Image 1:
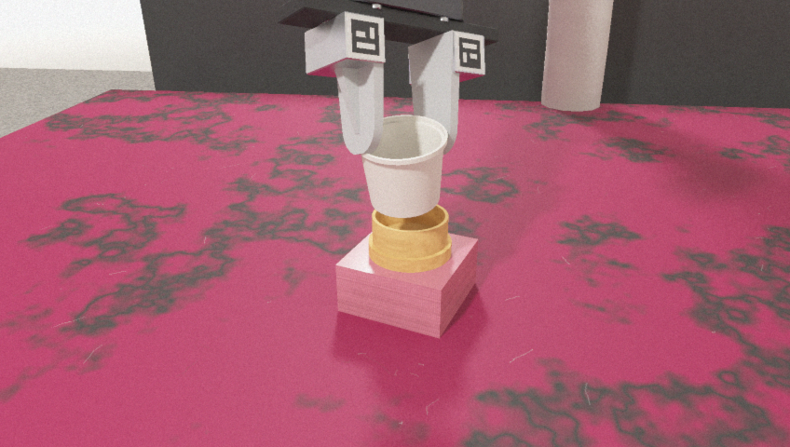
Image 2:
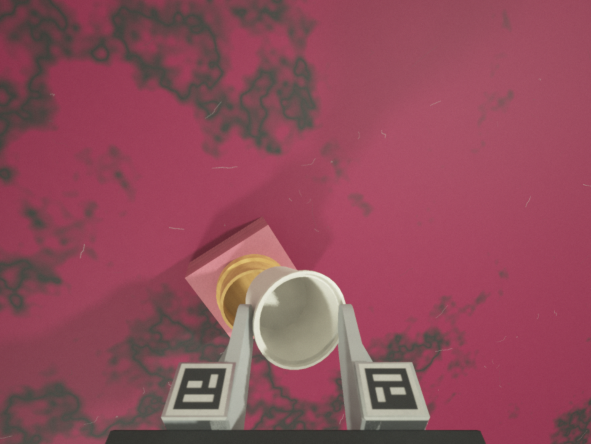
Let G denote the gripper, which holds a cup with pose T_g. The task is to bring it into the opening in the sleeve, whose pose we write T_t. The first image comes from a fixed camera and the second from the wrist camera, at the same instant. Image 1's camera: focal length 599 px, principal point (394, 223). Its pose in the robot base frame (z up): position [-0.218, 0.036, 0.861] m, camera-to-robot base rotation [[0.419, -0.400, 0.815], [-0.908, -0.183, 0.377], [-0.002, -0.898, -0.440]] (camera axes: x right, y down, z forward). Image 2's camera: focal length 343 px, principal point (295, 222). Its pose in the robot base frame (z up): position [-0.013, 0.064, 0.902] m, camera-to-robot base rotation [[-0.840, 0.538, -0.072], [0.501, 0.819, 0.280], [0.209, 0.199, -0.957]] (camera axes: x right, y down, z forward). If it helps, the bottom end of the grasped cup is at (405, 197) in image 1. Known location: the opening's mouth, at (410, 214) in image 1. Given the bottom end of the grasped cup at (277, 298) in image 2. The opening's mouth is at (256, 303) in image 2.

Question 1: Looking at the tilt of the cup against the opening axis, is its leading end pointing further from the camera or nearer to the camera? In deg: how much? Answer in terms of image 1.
11.1 degrees further

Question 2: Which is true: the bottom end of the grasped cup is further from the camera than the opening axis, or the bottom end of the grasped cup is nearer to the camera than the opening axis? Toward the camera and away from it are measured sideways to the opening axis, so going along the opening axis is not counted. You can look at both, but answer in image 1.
Nearer

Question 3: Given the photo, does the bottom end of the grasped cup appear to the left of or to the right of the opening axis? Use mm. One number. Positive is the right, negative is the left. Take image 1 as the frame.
-2.3

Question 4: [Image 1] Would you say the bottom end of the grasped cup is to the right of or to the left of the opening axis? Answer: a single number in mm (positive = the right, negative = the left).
-2.3

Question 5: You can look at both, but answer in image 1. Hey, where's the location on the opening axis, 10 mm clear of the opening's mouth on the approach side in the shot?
(410, 195)

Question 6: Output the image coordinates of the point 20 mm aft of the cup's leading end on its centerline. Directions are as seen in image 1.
(402, 157)

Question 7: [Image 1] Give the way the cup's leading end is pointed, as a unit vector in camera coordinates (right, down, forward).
[0.06, 0.80, 0.60]

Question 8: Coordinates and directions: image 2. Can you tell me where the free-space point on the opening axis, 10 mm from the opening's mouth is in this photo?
(258, 312)

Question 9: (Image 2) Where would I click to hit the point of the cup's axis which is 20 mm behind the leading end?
(293, 312)

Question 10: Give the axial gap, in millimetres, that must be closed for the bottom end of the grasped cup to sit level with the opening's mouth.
13.8 mm

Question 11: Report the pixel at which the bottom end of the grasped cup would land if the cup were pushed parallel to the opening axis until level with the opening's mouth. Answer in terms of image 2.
(273, 287)

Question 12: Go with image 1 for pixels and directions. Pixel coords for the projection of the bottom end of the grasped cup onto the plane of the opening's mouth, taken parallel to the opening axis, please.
(404, 225)

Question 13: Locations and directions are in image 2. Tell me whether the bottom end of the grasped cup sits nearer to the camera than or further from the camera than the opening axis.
Nearer
